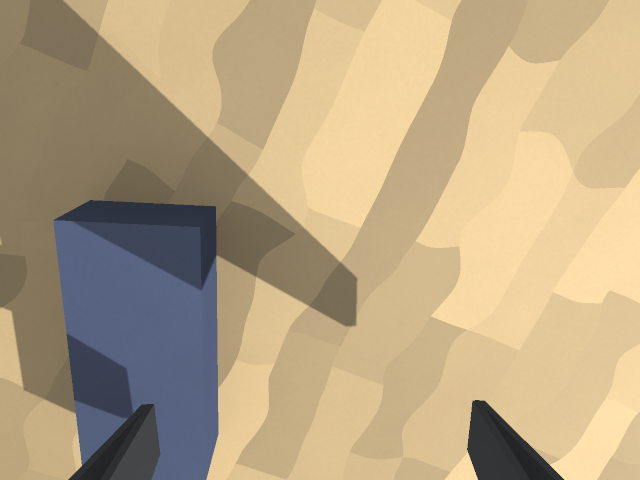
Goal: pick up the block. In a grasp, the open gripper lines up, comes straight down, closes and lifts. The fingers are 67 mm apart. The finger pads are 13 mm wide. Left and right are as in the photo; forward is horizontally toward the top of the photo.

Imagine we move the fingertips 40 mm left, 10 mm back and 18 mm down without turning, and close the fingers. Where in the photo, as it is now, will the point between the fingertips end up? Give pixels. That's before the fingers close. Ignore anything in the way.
(158, 413)

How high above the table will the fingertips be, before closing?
5 mm

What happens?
It's held firmly, and lifts cleanly.
